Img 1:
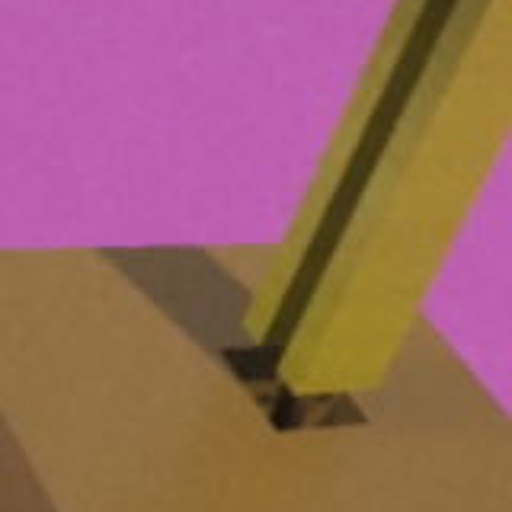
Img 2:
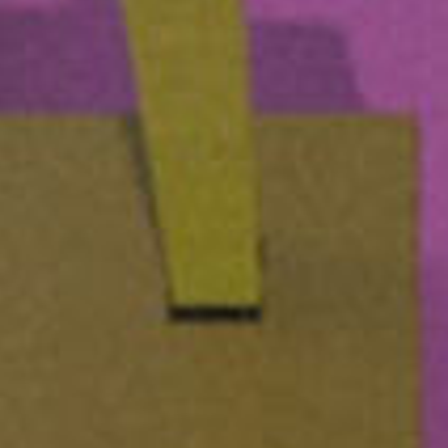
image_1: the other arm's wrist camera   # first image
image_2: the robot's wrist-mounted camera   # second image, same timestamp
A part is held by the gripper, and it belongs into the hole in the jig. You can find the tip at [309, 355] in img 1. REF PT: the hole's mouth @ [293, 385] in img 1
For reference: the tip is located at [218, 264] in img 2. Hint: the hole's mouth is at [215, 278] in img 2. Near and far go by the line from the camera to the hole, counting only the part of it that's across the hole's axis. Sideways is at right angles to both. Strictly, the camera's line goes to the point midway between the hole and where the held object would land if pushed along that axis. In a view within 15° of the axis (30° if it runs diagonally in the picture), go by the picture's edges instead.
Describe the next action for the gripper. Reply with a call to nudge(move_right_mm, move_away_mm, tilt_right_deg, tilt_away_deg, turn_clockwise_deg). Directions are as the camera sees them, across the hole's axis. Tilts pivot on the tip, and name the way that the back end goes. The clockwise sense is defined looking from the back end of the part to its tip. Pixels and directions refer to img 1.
nudge(0.0, -0.5, 0, 0, 0)
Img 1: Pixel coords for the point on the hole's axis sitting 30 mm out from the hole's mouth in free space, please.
[458, 54]
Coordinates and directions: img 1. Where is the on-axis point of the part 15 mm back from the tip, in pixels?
[389, 195]
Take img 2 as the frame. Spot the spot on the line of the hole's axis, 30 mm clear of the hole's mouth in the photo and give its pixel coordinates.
[197, 138]
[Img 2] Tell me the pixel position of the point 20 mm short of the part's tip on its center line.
[207, 173]
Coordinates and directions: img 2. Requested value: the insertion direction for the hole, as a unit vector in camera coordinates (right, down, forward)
[0.00, 0.25, 0.97]
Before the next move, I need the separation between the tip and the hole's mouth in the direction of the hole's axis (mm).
2.7
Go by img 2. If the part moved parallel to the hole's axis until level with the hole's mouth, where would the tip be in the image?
[219, 275]
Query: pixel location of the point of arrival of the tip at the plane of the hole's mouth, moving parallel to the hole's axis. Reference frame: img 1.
[295, 383]
